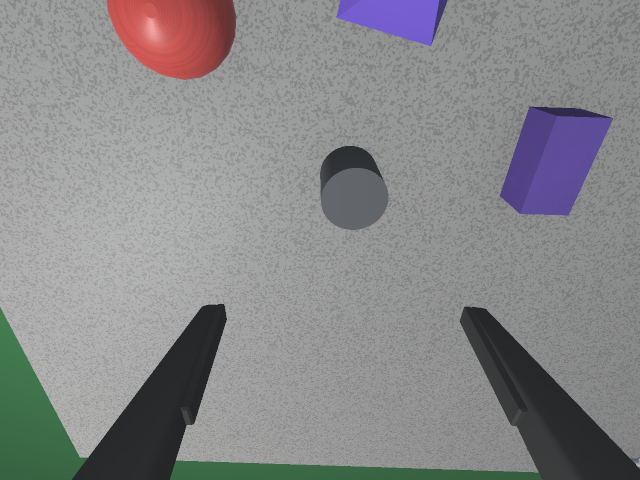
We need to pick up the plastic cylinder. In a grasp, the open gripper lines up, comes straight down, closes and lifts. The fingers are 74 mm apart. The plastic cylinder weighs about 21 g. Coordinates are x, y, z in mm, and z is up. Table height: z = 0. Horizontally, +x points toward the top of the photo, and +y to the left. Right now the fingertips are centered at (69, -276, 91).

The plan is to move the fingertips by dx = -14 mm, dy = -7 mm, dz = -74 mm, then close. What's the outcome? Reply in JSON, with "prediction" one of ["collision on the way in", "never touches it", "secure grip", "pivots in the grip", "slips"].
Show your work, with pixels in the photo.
Open fingertips: (275, 232) and (417, 234)
Their height above the table: 17 mm
Way in: clear.
Between the pads: nothing. They close 8 mm to the side of it.
Answer: {"prediction": "never touches it"}
